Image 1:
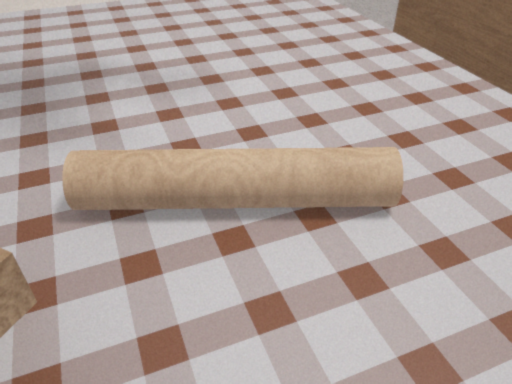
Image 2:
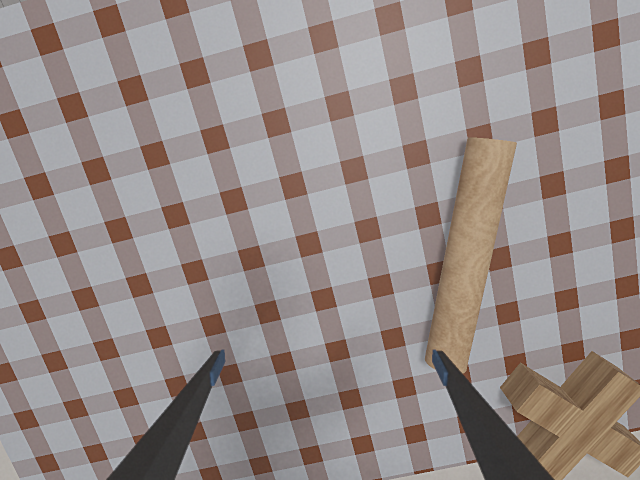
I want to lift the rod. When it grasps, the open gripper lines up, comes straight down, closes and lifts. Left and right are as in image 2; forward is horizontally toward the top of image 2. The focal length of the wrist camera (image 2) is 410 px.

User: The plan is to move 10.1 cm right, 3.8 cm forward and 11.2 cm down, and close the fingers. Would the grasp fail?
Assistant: Yes.

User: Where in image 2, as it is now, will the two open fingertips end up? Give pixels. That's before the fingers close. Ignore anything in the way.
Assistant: (422, 213) and (551, 212)

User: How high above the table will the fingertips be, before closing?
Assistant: 3.8 cm
